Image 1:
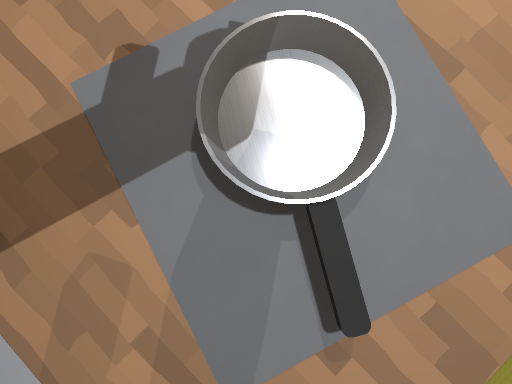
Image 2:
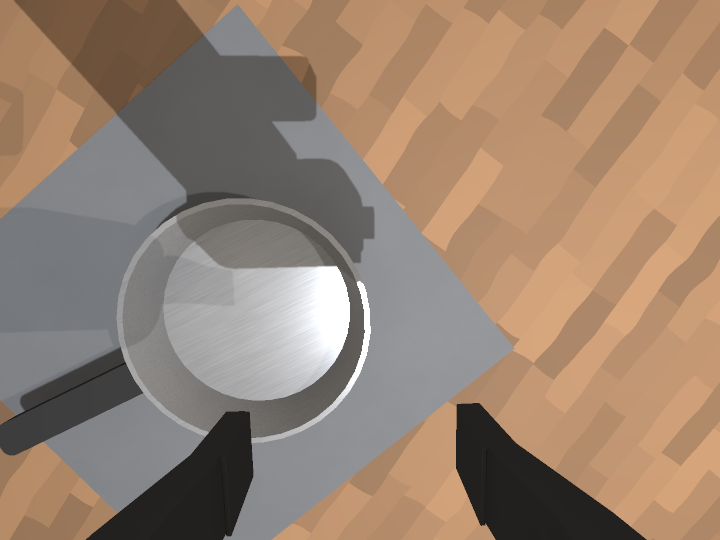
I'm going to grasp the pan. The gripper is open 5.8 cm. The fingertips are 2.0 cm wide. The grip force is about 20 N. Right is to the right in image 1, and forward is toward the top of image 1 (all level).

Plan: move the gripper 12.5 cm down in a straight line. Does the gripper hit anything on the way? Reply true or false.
false
